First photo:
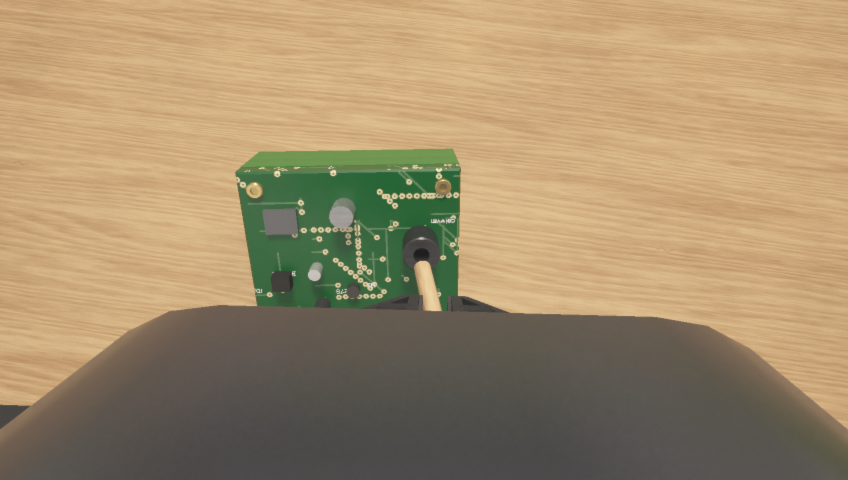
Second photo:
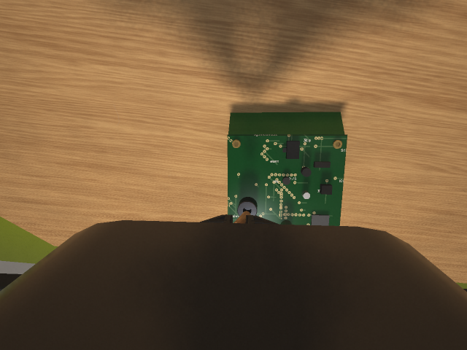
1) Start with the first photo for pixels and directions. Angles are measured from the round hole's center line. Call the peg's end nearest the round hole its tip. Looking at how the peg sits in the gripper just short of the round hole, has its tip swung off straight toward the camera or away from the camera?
Its tip has swung 8° toward the camera.
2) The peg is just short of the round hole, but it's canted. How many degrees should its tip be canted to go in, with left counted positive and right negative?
-5°
